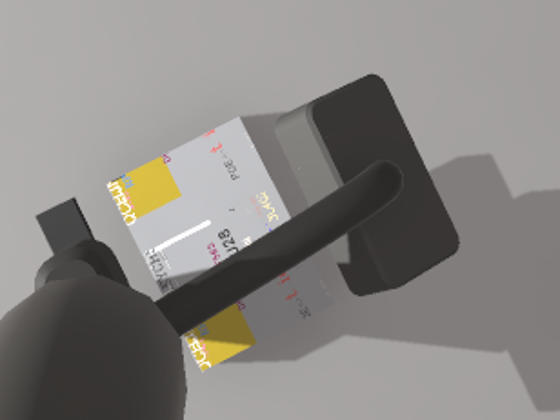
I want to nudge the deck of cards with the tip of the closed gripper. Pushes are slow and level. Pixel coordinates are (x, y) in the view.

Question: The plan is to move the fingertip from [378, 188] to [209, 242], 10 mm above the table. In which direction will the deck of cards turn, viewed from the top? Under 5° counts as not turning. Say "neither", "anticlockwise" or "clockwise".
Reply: neither
